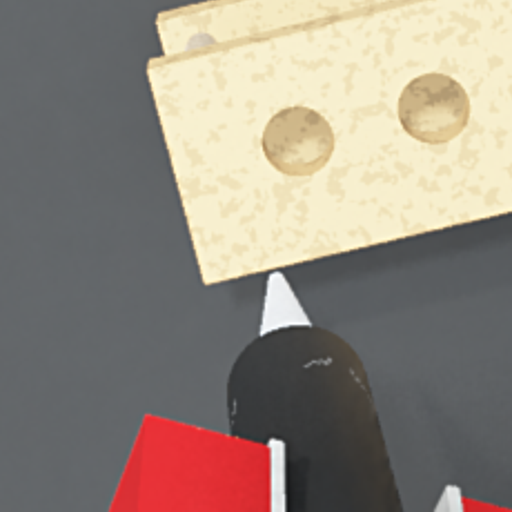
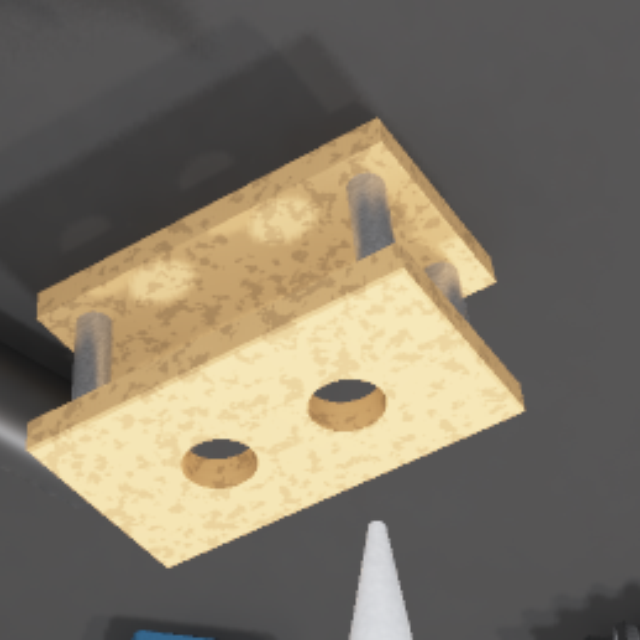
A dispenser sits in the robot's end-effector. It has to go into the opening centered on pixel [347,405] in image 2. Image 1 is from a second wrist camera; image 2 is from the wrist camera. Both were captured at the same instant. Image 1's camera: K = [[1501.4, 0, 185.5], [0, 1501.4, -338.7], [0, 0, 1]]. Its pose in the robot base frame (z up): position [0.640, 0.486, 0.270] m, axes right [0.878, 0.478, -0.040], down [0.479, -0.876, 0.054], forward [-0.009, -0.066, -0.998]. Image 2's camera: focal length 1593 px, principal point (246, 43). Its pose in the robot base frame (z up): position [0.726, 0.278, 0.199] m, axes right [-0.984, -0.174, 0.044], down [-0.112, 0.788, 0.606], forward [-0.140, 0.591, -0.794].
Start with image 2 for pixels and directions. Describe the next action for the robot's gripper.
Swing the dispenser's back end 4.6 degrees right, pivoting on its tip. Move the dispenser 2 mm left and 8 mm farther from the camera. Then push it straight in.
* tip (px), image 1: (276, 280)
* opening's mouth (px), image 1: (298, 141)
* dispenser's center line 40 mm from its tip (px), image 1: (317, 499)
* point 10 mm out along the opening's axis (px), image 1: (300, 171)
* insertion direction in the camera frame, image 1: [0.04, -0.05, 1.00]
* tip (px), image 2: (377, 526)
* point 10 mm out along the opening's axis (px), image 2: (355, 473)
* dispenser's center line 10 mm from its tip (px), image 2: (379, 609)
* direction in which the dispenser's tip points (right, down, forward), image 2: [0.04, -0.60, 0.80]
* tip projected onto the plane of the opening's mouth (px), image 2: (355, 357)
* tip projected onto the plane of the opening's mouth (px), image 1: (272, 199)
